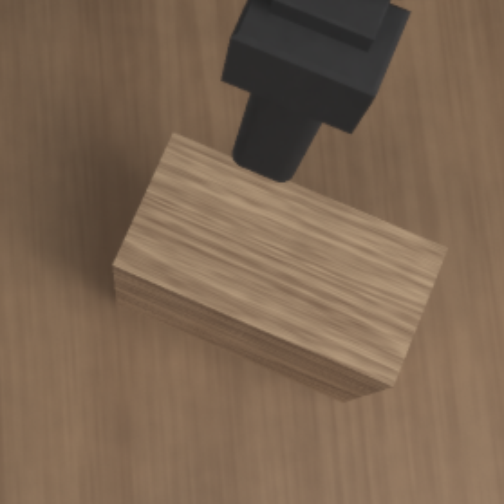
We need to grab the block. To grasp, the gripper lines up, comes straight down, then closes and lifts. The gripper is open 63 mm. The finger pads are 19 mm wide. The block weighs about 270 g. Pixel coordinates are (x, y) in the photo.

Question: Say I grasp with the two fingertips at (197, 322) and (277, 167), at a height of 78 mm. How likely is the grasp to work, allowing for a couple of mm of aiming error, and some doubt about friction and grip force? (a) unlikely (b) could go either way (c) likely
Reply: a
